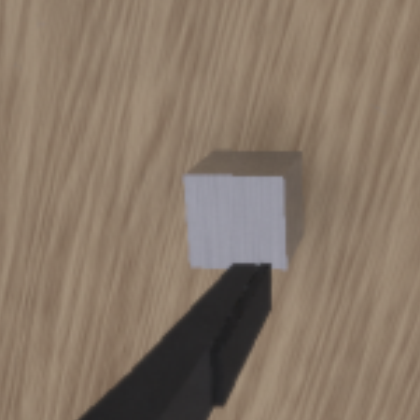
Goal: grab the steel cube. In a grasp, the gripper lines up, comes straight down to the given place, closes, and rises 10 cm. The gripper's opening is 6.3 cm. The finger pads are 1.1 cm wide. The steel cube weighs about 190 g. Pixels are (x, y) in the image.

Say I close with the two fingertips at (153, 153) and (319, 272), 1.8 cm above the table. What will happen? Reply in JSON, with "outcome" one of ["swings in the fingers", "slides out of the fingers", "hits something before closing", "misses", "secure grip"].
{"outcome": "secure grip"}
